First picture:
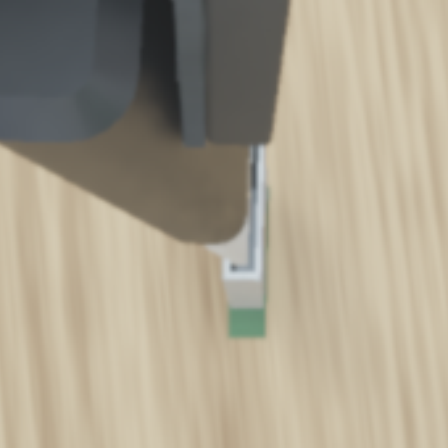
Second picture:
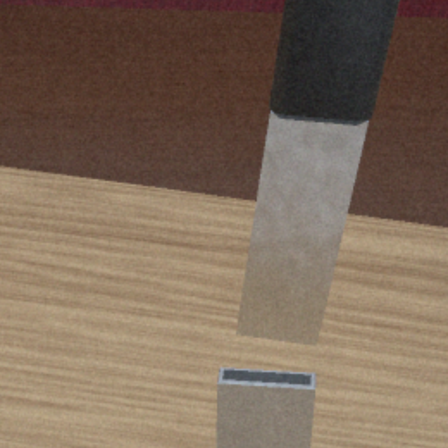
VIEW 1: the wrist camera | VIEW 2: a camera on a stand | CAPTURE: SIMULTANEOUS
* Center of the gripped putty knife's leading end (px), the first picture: (246, 204)
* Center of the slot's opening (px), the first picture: (244, 207)
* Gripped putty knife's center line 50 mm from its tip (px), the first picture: (219, 167)
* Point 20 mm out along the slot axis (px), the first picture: (242, 183)
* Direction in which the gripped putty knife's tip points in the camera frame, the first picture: [0.04, 0.20, 0.98]
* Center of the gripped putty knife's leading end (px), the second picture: (275, 339)
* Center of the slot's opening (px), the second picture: (266, 377)
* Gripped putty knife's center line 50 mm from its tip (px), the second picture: (307, 172)
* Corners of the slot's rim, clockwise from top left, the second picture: (223, 369), (311, 374), (311, 385), (222, 379)
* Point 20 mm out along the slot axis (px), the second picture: (269, 316)
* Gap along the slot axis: 0.0126 m
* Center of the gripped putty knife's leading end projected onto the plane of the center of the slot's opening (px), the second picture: (273, 376)
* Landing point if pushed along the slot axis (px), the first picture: (247, 217)
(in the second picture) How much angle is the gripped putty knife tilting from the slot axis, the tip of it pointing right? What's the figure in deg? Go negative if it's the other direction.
-6
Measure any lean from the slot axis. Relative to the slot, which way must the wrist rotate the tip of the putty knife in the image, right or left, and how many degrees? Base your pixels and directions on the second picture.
Right, 6 degrees
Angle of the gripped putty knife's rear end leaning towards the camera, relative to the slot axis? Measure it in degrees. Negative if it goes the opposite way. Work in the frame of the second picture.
3
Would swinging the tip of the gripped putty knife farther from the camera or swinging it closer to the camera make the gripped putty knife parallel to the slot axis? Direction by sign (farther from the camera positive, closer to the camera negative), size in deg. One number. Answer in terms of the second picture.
-3
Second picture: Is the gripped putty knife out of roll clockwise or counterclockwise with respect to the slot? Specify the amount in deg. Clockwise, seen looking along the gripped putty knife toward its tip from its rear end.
Clockwise, 1 degree
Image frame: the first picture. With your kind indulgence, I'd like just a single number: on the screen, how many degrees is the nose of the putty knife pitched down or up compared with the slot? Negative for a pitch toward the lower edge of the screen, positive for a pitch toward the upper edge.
+6°
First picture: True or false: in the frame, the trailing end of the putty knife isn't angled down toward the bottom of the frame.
False
